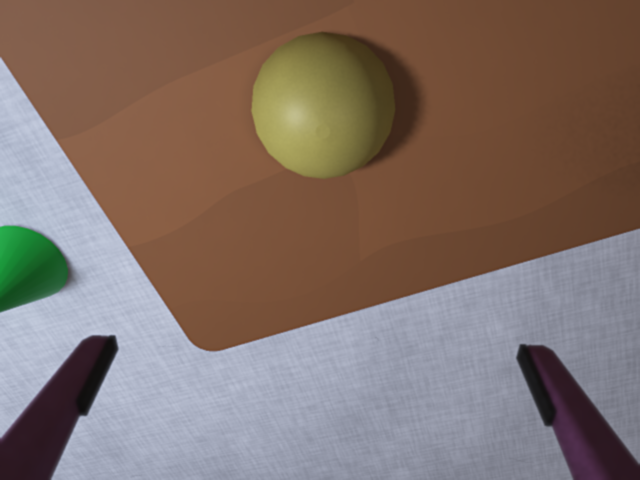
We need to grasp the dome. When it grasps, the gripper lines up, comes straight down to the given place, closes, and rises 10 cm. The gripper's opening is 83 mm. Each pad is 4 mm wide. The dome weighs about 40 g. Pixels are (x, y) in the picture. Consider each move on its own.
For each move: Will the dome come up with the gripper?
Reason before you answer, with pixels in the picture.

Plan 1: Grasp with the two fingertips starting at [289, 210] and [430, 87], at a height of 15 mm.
Way in: clear.
The fingers overlap it by 10 mm from their tips.
They meet a corner or a slope.
That's too steep for friction to hold.
Answer: No.

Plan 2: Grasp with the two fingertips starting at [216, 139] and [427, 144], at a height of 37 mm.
Way in: clear.
Between the pads: nothing. They close 5 mm short of it.
Answer: No.
